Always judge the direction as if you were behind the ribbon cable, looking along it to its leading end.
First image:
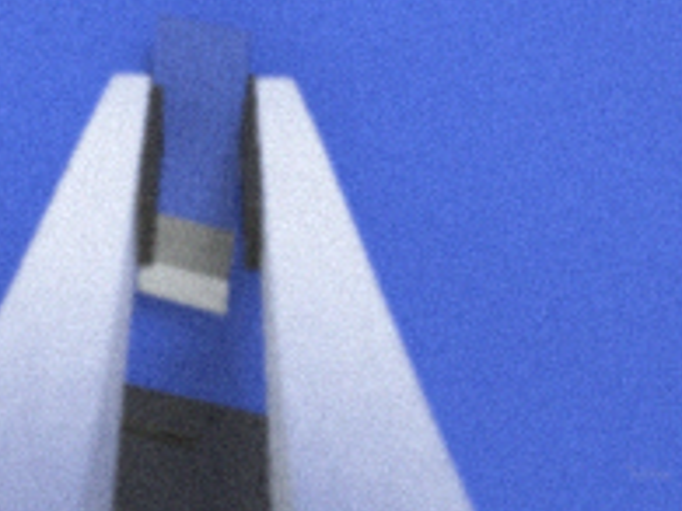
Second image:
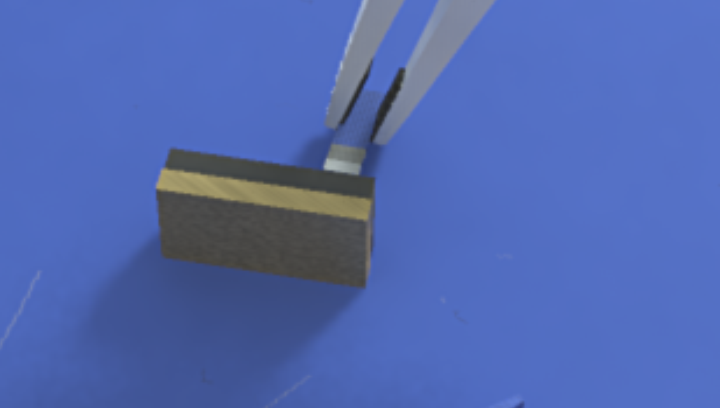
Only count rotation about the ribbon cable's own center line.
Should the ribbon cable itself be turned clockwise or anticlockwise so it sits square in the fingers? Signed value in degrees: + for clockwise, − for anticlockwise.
-19
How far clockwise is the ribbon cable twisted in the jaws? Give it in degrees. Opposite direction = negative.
19
